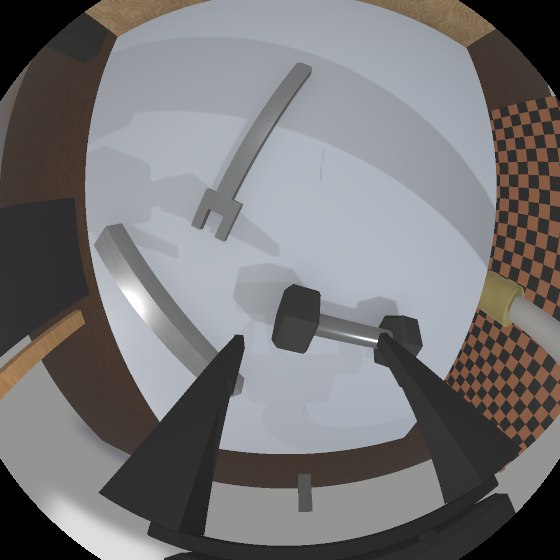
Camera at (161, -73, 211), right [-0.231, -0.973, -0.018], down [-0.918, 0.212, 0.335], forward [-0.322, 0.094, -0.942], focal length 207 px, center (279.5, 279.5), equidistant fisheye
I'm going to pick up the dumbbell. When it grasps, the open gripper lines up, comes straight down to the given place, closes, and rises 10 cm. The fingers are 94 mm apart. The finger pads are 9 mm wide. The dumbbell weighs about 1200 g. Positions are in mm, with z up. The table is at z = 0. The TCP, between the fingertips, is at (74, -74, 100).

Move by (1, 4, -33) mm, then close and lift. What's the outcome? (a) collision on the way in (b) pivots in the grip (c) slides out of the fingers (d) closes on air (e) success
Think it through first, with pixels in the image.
Open fingertips: (246, 317) and (358, 317)
Their height above the table: 67 mm
Way in: clear.
Between the pads: nothing. They close 5 mm short of it.
Answer: d

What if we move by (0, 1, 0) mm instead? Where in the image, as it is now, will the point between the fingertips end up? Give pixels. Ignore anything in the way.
(312, 343)

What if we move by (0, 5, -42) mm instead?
(301, 314)

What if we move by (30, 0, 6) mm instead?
(307, 308)

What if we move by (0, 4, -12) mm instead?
(306, 334)

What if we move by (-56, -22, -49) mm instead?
(337, 351)

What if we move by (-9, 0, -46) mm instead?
(309, 319)

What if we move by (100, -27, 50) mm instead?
(363, 152)
